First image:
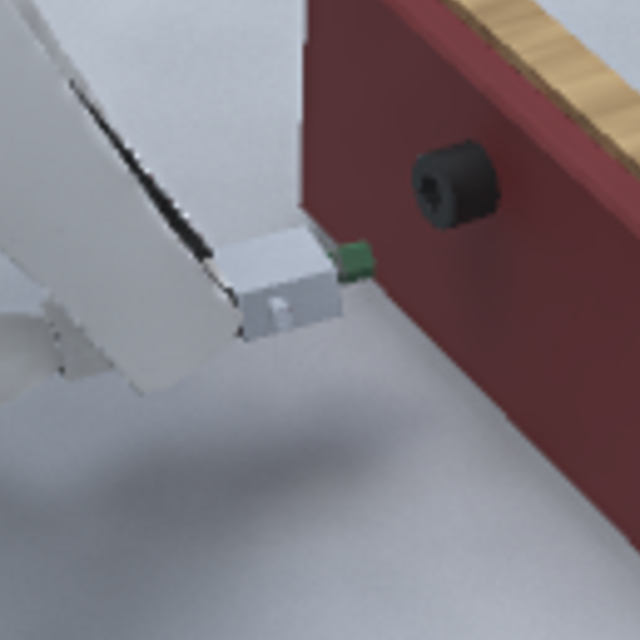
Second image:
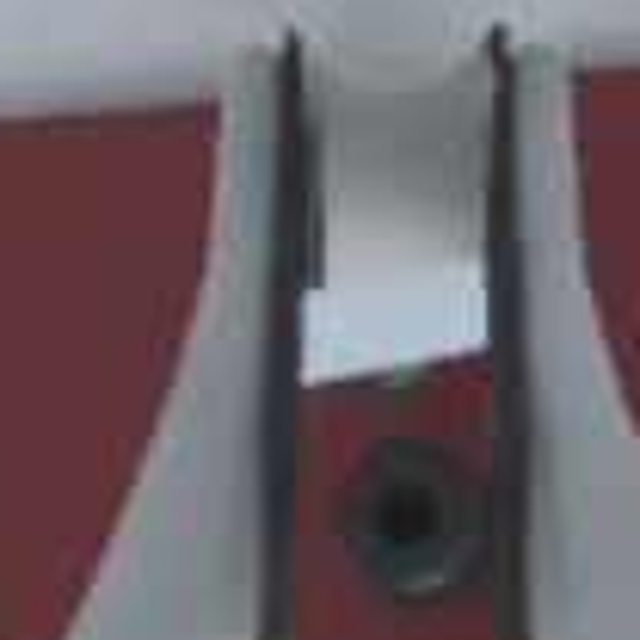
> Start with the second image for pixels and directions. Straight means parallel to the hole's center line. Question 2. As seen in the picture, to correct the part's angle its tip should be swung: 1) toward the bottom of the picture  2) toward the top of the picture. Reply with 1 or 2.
2

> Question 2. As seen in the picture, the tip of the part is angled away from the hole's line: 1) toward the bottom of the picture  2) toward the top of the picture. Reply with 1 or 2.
1

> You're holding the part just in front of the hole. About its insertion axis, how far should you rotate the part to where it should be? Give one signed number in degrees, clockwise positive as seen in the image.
+12°

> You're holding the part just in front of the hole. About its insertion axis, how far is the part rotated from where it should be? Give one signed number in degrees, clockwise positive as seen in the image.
-12°

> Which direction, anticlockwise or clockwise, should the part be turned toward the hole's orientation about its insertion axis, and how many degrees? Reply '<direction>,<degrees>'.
clockwise,12

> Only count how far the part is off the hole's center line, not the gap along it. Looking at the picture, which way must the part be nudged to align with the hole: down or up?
Down

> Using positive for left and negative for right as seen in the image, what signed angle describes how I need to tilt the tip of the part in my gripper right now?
-12°

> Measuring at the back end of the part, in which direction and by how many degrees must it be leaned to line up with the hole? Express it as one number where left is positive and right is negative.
+12°

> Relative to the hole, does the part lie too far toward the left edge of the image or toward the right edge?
It lies too far toward the right edge.

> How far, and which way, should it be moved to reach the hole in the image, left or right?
0.7 mm left
